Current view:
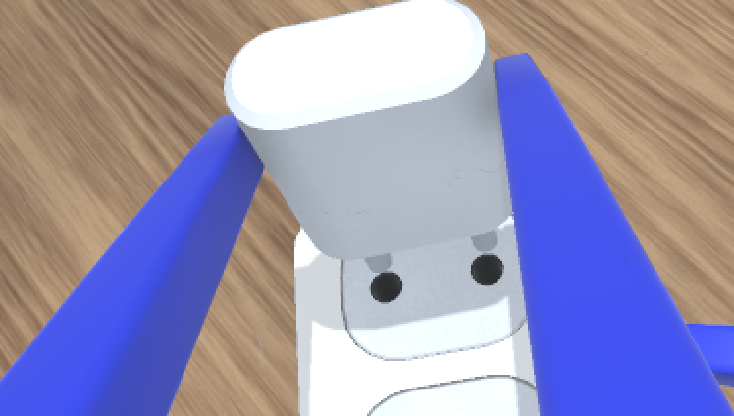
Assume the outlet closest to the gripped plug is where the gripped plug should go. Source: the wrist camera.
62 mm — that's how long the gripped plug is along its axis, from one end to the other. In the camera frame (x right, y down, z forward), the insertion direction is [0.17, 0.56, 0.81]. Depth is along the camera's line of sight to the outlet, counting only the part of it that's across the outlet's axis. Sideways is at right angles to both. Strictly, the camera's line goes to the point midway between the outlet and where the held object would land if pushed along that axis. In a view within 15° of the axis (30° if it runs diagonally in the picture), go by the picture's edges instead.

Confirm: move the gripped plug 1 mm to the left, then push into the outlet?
Yes. It's already straight, so go ahead.
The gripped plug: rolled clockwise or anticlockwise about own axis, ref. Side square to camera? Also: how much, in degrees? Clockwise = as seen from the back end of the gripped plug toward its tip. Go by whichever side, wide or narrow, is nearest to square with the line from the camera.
13° clockwise
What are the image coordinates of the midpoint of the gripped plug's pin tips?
(432, 252)
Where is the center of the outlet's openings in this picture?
(436, 278)
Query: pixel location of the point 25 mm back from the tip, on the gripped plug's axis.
(405, 186)
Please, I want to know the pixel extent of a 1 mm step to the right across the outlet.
5.4
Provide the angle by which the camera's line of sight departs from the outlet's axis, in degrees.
26
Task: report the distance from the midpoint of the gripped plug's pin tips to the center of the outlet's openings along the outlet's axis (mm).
11
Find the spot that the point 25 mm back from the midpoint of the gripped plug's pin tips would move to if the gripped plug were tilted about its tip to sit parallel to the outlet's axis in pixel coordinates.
(404, 186)
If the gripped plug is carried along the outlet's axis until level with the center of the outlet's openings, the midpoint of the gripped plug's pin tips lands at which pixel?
(443, 276)
